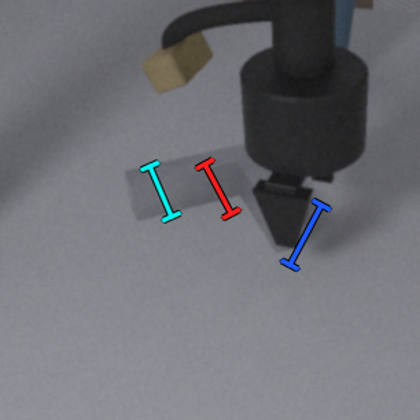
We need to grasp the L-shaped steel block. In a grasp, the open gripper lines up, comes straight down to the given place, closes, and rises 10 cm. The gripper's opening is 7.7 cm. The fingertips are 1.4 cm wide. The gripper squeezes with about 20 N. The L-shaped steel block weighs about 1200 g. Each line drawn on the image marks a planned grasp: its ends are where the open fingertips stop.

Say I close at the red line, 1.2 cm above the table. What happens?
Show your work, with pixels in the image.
Open fingertips: [204, 164] and [231, 213]
Way in: clear.
The fingers overlap it by 2.3 cm from their tips.
Width at the pads: 2.3 cm
Once gripped, the pads press on it head-on.
Weight: about 1200 g
Center of mass: [227, 189], 2.4 cm horizontally from the middle of where it's gripped
The pads can hold that.
Answer: It's held firmly, and lifts cleanly.
